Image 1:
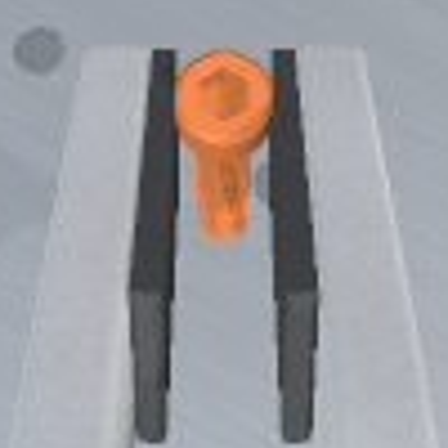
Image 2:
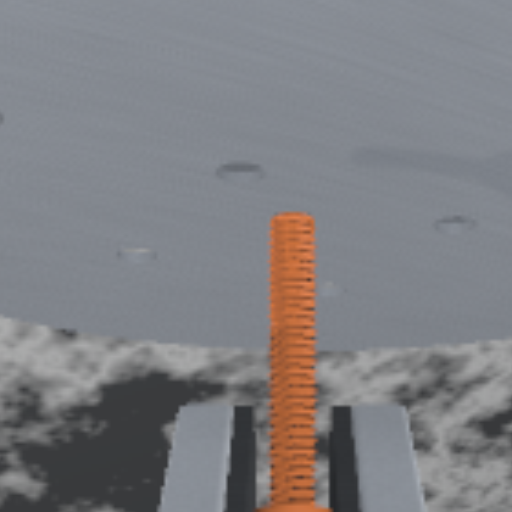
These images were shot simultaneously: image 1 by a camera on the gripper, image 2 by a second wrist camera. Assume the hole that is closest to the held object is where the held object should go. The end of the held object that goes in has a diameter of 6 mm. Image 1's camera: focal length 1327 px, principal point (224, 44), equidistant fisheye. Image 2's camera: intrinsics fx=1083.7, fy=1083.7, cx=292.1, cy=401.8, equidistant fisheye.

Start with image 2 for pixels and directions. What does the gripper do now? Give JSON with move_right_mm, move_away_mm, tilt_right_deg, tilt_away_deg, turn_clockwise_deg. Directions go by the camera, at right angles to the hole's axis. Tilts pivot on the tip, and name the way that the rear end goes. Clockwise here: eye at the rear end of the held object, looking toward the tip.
{"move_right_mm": -7.0, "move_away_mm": 7.9, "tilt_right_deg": 0, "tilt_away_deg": 0, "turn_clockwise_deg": 0}
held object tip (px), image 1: (224, 219)
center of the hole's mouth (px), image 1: (279, 183)
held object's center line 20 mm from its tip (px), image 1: (224, 169)
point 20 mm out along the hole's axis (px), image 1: (285, 133)
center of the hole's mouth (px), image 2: (240, 173)
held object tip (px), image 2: (292, 220)
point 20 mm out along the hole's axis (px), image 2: (238, 310)
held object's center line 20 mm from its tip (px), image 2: (292, 371)
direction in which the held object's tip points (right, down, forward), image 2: [0.00, -0.98, 0.22]
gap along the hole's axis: 10.2 mm
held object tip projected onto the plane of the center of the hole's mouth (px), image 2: (292, 148)
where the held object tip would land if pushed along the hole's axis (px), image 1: (224, 241)
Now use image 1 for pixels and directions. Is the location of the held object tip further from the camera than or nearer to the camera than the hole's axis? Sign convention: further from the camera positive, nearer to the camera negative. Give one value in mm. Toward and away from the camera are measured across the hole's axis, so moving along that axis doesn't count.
-8.3
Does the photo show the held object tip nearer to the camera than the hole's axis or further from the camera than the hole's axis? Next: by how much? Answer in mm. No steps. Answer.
8.3 mm nearer
